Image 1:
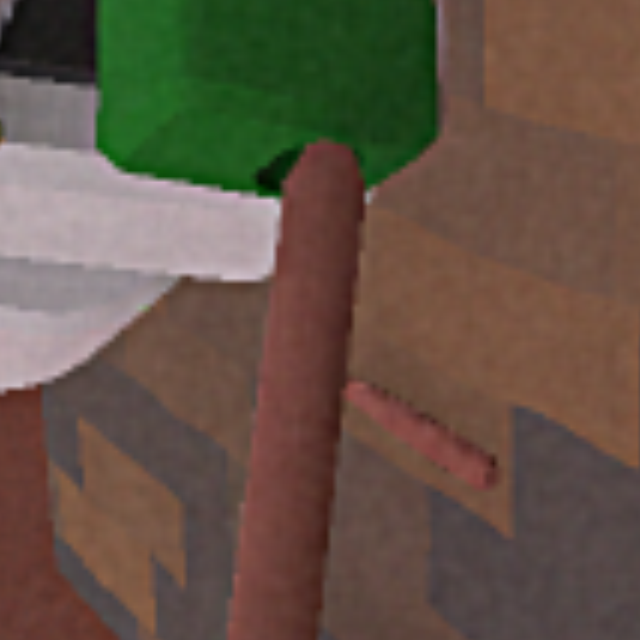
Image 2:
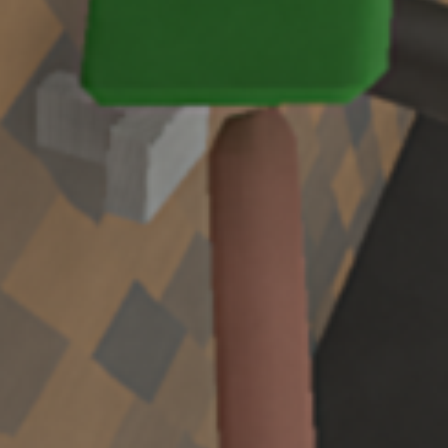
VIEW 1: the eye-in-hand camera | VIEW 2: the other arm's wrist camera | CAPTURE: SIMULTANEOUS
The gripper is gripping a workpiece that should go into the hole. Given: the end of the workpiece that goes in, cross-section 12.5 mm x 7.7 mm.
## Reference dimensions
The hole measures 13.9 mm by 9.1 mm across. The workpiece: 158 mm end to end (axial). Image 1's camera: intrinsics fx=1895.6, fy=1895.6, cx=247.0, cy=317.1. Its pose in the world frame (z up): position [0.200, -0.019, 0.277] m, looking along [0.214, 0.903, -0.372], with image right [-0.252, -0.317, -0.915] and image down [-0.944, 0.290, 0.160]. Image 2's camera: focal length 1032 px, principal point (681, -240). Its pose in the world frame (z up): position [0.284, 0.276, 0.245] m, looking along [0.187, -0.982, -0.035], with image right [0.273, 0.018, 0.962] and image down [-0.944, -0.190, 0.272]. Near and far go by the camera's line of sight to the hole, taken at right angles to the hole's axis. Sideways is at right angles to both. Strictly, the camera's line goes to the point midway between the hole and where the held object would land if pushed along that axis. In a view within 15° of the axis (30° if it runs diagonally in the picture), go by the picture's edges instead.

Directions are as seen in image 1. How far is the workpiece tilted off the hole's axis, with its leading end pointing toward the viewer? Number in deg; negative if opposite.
-3

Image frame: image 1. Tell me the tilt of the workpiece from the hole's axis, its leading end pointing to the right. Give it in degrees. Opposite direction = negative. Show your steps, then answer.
Leading end at (328, 159)
30 mm back along its center line: (293, 458)
If it were straight, that would be at (333, 464)
The difference has a component of 40.5 px to the left
At about 11.05 px/mm, that's 40.5 / 11.05 = 3.7 mm
Its tail end leans asin(3.7 / 30) = 7° that way, so its leading end points to the right
Answer: 7

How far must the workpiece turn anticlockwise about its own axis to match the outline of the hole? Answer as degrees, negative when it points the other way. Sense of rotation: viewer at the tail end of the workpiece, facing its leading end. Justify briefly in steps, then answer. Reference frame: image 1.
Across its leading end, its midline runs from (304, 155) to (351, 162)
Matched to the hole, that would run from (306, 152) to (349, 165)
So it's rolled about 22° anticlockwise
Answer: -22

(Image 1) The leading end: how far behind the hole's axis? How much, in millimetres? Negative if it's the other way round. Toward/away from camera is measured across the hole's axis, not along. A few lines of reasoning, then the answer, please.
Image 1: leading end at (328, 159), hole at (308, 170)
Image 2: leading end at (251, 112), hole at (200, 95)
Let g be the gap along the axis, d the offset away from image 1's camera, and s the offset to the right in image 1
s ≈ 1.9 mm
In image 1 it looks -1.0 mm out along the axis: 0.93 g + 0.38 d = -1.0
In image 2 it looks 6.2 mm across the axis (right is positive): -0.69 d - 0.72 s = 6.2
Solving: g = 3.4 mm, d = -11.0 mm
Answer: -11.0
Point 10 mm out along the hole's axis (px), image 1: (310, 263)
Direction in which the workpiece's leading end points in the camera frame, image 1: [0.12, -0.93, 0.35]
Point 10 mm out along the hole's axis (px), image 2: (191, 186)
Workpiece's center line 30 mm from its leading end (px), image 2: (263, 367)
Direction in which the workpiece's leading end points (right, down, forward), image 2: [-0.12, -0.98, 0.18]
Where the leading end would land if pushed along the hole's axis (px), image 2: (254, 85)
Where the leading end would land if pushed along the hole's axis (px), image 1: (327, 126)

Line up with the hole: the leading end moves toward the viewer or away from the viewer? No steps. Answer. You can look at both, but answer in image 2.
Toward

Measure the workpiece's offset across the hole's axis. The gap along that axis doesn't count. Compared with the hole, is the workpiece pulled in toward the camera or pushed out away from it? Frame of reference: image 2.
Pushed out
